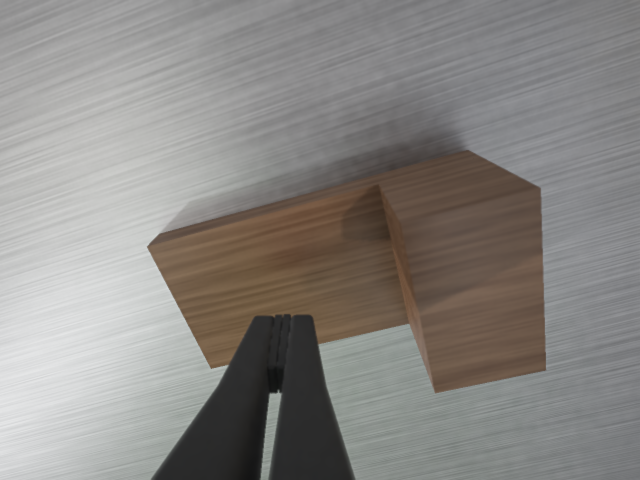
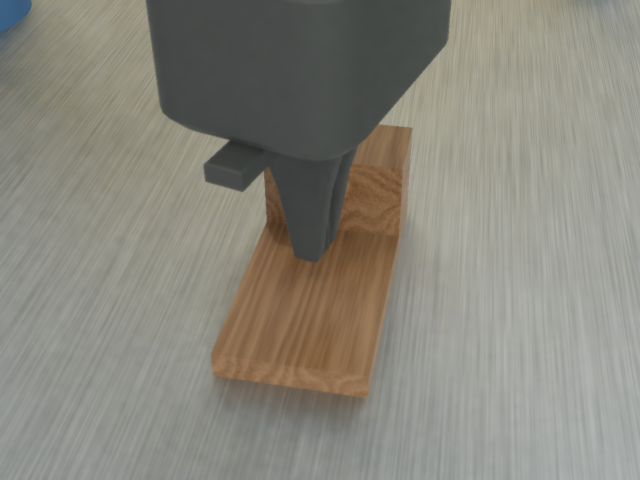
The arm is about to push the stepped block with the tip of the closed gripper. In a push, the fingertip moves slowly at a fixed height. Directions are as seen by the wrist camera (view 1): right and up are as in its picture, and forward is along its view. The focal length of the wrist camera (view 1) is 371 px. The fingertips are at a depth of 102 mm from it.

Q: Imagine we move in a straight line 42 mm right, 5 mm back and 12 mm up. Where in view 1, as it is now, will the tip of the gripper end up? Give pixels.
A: (443, 282)

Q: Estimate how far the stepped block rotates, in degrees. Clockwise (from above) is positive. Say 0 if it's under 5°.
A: 0

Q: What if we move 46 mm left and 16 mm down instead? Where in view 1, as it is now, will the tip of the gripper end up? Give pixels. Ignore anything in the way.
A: (116, 385)

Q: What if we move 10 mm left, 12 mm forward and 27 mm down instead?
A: (256, 405)

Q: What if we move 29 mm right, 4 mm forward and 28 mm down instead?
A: (386, 423)

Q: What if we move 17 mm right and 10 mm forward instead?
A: (342, 318)
